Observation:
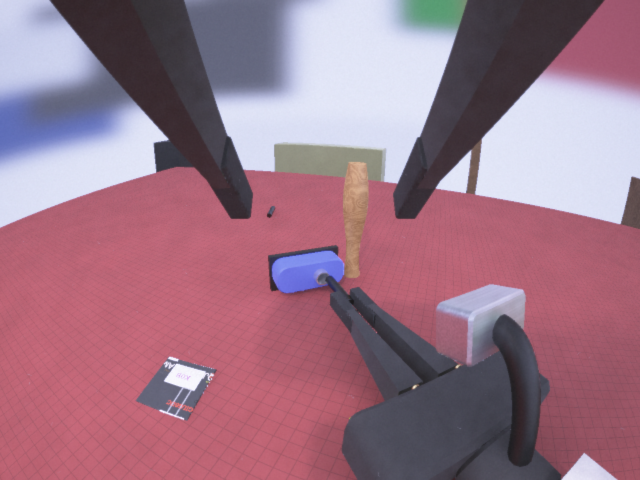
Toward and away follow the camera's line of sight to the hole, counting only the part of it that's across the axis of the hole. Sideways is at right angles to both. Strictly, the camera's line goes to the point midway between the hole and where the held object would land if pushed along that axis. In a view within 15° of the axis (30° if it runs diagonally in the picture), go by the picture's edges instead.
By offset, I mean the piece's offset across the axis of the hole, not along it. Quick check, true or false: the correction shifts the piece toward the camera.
True
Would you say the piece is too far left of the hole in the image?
No
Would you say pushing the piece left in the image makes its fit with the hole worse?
No
